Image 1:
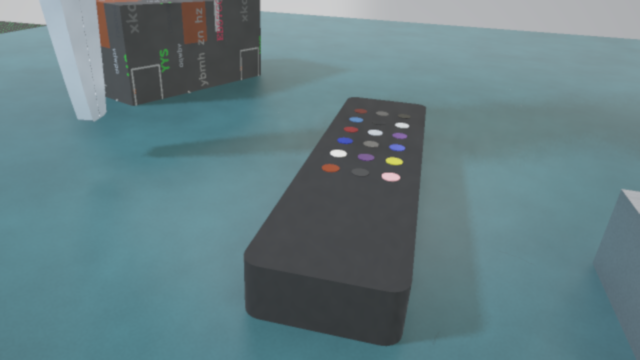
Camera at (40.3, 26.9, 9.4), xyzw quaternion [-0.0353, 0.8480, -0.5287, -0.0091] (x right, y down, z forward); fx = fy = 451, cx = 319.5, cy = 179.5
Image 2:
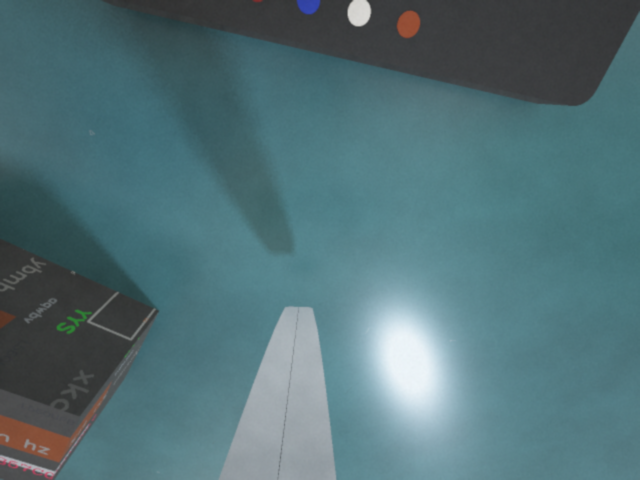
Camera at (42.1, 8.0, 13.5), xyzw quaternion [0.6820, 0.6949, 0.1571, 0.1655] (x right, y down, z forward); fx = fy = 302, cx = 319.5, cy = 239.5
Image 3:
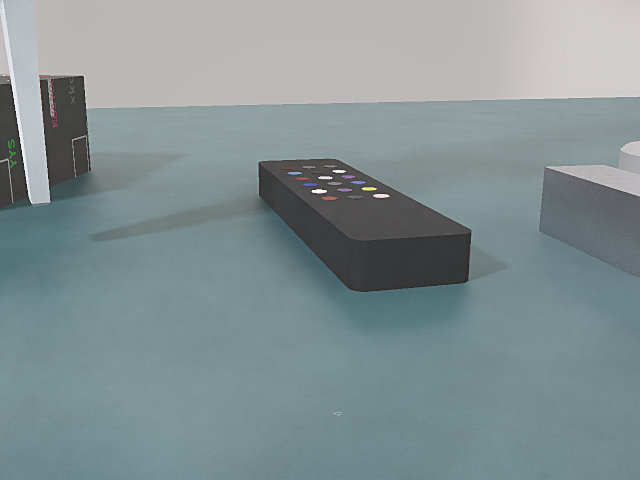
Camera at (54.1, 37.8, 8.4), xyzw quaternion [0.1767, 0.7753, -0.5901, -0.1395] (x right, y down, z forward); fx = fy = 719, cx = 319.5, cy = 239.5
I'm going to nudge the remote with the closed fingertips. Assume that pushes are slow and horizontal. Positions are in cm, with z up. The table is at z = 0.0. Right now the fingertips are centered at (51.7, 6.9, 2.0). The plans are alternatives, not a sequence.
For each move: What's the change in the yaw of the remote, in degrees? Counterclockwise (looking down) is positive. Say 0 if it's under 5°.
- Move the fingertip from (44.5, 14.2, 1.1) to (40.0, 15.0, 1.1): 13
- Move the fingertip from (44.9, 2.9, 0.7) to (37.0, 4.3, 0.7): -20
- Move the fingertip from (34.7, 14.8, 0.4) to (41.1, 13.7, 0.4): -23
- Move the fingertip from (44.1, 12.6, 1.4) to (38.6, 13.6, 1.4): 21
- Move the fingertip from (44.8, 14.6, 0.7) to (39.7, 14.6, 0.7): 14
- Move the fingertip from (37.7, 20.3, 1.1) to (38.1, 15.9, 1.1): 0
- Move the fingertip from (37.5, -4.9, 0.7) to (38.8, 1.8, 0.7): 0
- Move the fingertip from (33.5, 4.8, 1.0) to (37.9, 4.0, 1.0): 16
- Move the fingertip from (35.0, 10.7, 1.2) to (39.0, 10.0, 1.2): -14
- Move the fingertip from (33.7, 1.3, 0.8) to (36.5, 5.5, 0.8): 7
